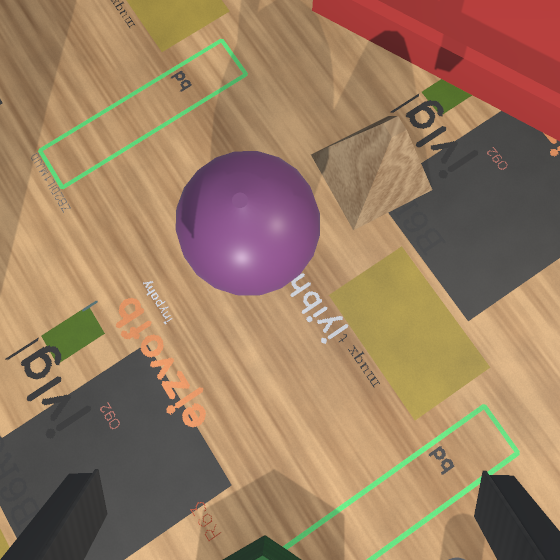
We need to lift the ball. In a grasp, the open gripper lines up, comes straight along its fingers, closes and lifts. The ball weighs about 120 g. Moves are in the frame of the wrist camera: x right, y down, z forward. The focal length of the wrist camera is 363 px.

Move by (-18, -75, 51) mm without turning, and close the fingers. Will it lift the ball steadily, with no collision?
No

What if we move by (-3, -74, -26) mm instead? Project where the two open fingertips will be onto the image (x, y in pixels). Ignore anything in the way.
(31, 212) and (533, 206)

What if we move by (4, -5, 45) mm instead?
(166, 416) and (426, 416)

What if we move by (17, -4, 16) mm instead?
(179, 450) and (503, 451)

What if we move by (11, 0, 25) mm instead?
(168, 450) and (469, 451)
